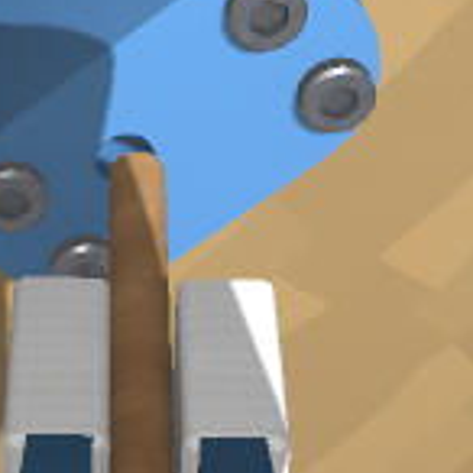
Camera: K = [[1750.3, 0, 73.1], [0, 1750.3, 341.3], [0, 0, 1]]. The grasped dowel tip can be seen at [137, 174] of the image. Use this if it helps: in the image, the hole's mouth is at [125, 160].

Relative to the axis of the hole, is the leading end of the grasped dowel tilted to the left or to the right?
Right
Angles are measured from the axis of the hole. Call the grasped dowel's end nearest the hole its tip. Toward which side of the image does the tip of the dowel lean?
Right
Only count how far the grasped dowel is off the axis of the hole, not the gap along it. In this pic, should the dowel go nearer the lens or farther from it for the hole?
Farther
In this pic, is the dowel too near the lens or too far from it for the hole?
Too near
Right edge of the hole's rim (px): [154, 153]
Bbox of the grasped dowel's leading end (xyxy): [109, 151, 165, 197]
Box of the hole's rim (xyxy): [95, 135, 154, 185]
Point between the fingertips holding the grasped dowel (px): [139, 396]
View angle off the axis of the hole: 35 degrees
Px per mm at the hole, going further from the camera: 10.7
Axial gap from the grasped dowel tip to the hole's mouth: 6.4 mm
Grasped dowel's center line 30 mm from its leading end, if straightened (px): [204, 457]
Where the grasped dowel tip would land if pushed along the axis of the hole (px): [126, 127]
